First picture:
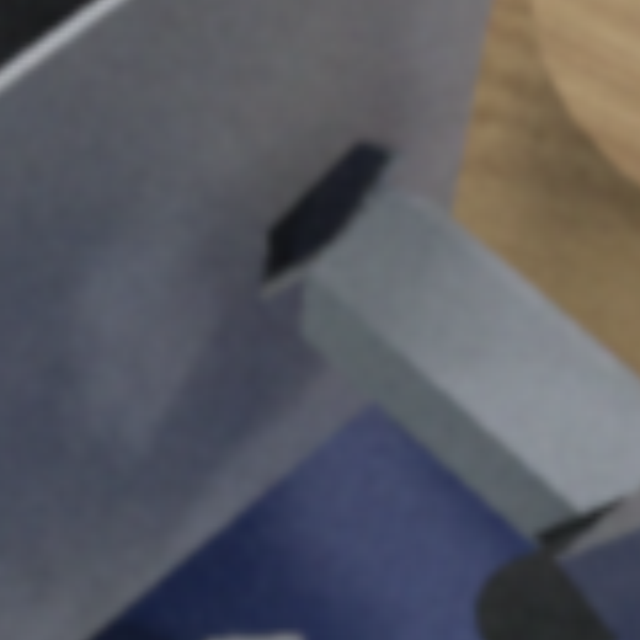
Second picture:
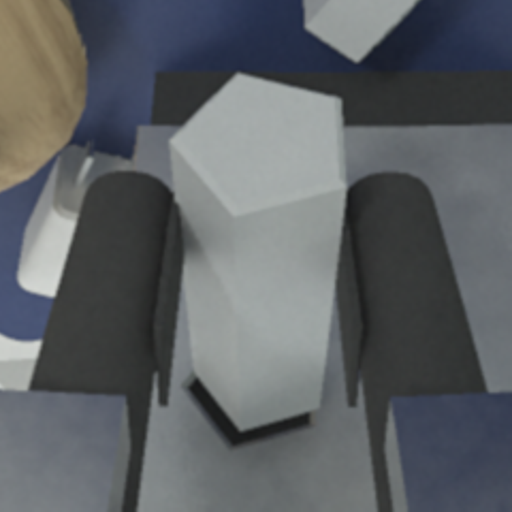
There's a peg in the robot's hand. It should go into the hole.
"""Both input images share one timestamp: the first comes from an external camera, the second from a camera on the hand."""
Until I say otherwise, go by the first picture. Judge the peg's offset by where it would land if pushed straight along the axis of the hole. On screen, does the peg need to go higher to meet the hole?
Yes
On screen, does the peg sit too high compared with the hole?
No
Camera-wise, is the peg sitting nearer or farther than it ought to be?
nearer
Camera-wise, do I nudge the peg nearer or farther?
farther
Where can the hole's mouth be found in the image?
[328, 215]
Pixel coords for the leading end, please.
[357, 252]
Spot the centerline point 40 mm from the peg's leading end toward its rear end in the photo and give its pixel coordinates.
[606, 470]
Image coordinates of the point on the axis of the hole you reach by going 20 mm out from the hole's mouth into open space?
[448, 320]
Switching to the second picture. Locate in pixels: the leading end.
[262, 374]
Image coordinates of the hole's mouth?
[254, 386]
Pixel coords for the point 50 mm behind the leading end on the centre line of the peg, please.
[264, 218]
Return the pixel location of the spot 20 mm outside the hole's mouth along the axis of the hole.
[254, 337]
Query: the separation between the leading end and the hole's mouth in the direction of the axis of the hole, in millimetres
6 mm
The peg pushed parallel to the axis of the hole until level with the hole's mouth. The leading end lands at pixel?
[262, 388]
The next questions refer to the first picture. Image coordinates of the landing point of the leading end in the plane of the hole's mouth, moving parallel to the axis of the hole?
[320, 219]
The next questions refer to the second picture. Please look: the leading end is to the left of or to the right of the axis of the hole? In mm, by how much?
right, 1 mm
